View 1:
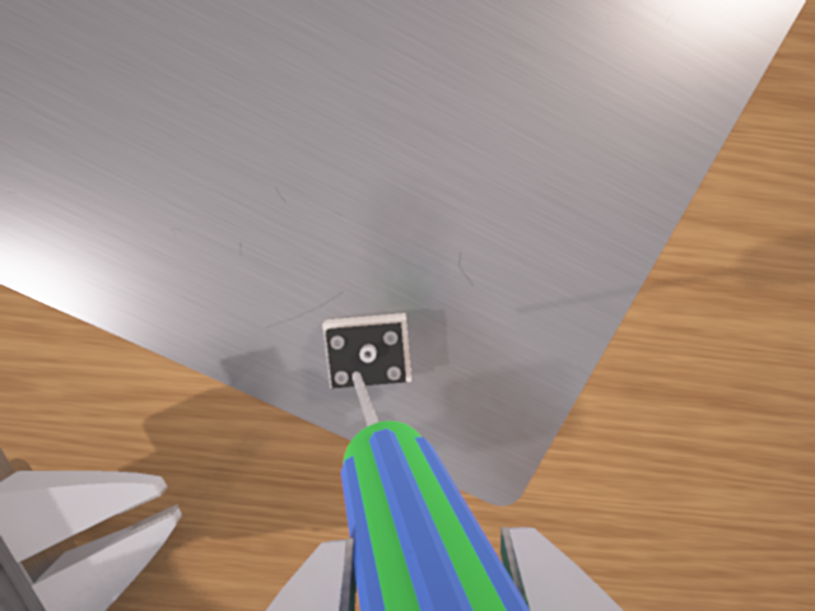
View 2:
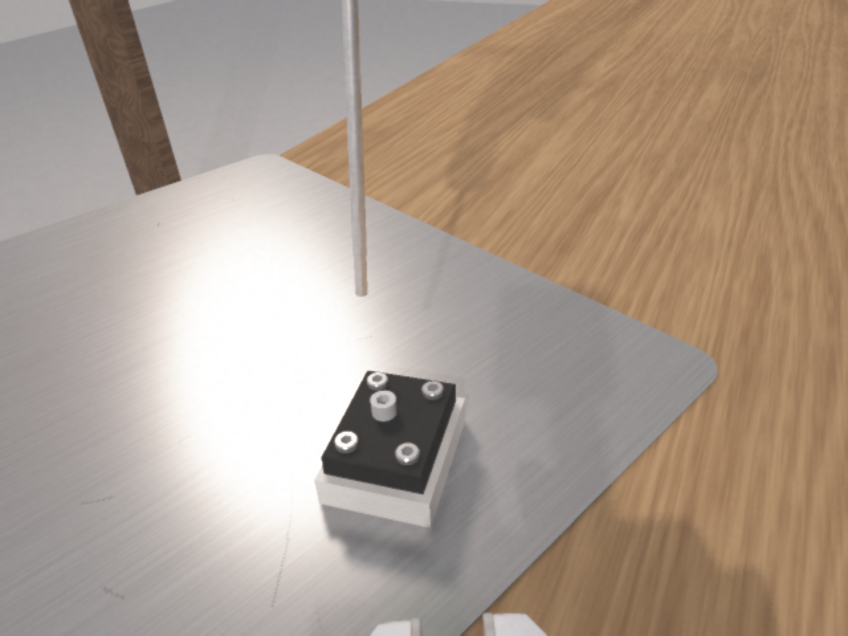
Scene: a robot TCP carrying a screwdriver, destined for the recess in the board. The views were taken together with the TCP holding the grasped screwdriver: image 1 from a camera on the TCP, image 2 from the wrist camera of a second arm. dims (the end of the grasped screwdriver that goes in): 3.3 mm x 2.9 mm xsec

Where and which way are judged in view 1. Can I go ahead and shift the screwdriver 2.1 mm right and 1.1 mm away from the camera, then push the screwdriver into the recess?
No. Tilt the screwdriver's back end 11 degrees left and 5 degrees away from the camera, pivoting on its tip. Then make that move, and guide it straight in.
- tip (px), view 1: (356,375)
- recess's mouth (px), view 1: (367,354)
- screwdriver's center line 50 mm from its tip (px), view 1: (374,426)
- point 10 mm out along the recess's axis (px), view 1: (366,360)
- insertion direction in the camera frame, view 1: [0.00, -0.17, 0.99]
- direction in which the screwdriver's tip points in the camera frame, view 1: [-0.20, -0.14, 0.97]
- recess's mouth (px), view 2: (383,399)
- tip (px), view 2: (361,294)
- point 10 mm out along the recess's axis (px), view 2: (379,372)
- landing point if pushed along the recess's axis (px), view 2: (375,401)
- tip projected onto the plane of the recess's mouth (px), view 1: (364,351)

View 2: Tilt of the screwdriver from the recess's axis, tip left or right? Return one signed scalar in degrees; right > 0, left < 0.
-4

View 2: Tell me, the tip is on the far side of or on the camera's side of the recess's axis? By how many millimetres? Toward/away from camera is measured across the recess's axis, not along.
camera's side, 0.6 mm

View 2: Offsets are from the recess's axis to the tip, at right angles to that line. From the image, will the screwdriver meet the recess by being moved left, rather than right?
No

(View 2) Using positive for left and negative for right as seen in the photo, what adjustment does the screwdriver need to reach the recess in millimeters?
-2.3 mm
